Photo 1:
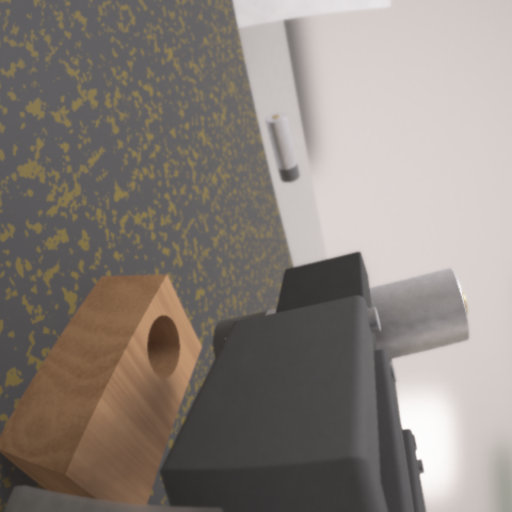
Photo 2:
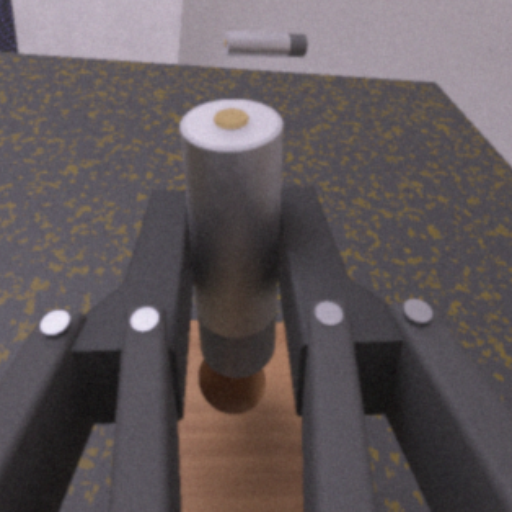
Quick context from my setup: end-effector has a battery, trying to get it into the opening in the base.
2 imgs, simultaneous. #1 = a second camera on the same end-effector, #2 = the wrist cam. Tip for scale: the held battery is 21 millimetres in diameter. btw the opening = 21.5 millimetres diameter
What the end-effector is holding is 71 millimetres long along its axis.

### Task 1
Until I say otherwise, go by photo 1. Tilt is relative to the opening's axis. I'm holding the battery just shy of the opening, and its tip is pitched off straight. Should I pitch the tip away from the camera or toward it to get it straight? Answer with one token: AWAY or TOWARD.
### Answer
TOWARD
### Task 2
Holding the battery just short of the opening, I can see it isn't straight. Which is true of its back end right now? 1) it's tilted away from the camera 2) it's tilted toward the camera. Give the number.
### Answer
2
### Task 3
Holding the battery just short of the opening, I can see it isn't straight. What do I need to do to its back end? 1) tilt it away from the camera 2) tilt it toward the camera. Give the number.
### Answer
1
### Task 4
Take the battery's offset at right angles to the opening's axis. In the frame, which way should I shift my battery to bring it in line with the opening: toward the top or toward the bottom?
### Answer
top
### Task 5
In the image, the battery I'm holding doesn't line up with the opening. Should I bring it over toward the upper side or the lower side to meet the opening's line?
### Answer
upper
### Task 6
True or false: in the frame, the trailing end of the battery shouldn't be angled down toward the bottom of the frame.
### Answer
False
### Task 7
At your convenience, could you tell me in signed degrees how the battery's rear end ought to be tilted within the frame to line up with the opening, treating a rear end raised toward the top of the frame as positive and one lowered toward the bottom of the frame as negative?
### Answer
-9.3°
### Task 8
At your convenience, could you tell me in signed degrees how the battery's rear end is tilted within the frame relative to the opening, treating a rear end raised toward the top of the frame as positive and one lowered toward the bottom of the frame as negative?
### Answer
+9.3°
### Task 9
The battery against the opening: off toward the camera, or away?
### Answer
toward the camera
